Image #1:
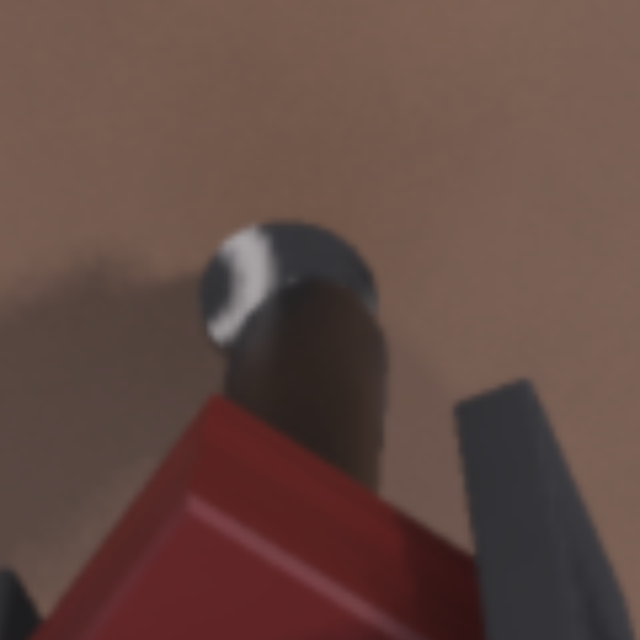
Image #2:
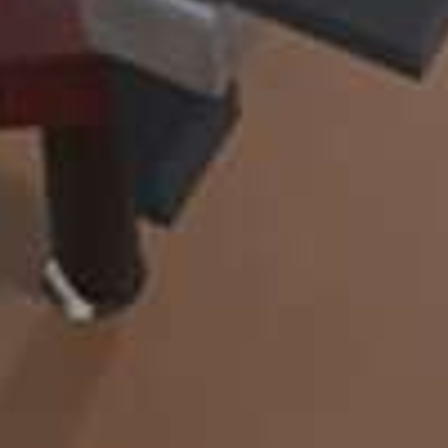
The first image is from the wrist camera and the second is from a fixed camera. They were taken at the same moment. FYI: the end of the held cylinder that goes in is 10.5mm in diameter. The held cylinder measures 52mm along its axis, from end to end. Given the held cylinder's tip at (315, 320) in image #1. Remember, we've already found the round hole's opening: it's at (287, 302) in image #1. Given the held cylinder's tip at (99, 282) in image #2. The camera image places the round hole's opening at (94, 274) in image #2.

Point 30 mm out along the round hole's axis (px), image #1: (273, 542)
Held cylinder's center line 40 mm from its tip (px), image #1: (269, 625)
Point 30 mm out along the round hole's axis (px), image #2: (72, 131)
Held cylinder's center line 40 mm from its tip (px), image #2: (80, 61)
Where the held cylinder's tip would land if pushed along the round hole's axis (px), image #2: (99, 288)
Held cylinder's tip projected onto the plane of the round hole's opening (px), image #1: (316, 312)
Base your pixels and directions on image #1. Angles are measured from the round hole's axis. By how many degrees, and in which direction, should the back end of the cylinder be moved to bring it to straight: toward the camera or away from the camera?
4°, away from the camera
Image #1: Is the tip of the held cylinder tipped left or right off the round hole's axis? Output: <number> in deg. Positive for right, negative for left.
3
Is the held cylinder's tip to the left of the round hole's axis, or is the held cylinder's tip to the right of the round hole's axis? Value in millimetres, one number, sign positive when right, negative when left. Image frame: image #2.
0.4
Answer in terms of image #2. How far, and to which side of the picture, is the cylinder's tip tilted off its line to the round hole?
2° to the left
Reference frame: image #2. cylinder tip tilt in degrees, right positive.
-2
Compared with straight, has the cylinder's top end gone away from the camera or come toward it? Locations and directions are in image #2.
Away
